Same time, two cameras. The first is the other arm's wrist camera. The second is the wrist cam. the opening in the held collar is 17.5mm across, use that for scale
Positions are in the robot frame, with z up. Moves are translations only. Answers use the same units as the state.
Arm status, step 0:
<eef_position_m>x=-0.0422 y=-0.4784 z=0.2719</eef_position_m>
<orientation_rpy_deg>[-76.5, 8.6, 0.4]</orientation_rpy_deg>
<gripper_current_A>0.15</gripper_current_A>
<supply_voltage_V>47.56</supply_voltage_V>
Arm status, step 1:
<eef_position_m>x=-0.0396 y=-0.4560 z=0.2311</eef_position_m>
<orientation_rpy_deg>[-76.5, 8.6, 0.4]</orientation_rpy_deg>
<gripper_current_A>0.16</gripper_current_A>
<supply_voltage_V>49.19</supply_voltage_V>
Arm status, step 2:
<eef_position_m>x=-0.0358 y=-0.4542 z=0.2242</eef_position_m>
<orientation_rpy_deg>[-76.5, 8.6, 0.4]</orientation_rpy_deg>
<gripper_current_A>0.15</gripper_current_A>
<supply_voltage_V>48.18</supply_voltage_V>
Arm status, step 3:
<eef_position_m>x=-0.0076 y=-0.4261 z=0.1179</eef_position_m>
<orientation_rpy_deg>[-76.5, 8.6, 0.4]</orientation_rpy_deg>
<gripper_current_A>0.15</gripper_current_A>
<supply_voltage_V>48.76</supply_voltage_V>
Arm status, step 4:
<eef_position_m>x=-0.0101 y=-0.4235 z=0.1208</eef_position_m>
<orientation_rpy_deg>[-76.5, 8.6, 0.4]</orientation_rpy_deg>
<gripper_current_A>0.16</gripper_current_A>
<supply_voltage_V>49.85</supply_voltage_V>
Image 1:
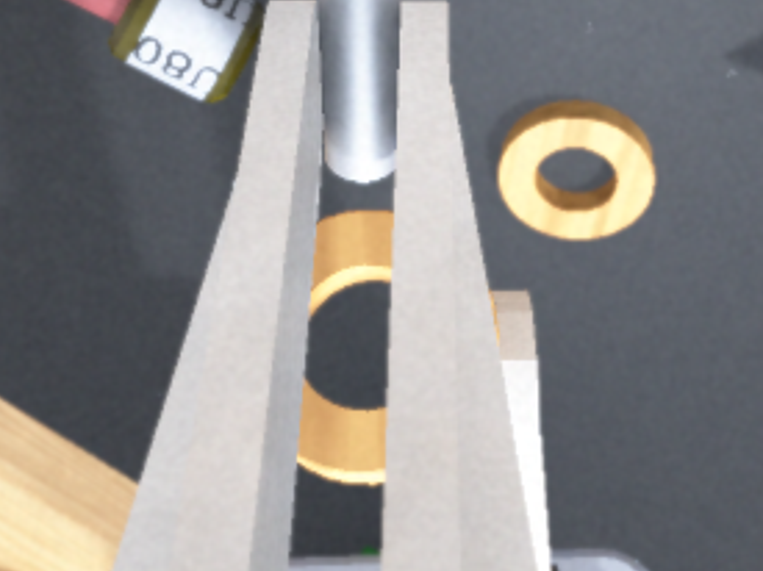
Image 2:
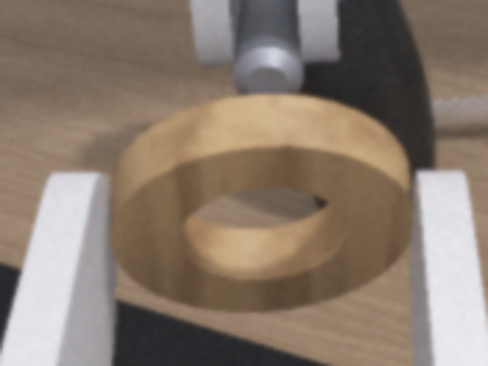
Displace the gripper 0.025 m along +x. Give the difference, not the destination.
x=0.0250 y=0.0000 z=0.0000

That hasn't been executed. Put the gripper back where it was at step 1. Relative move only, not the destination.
x=-0.0295 y=-0.0325 z=0.1103
